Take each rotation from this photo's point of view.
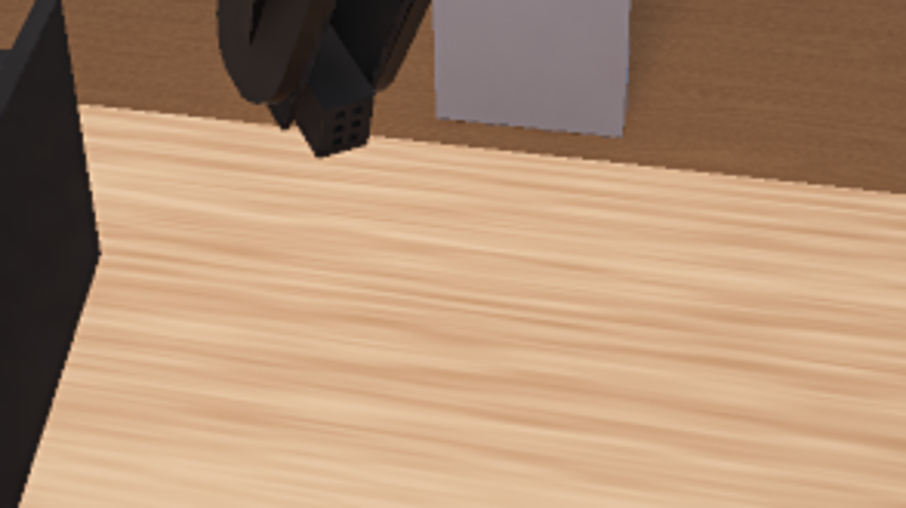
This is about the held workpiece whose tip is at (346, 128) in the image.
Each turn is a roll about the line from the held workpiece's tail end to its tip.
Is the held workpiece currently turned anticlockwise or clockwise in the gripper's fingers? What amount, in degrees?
13.0° anticlockwise
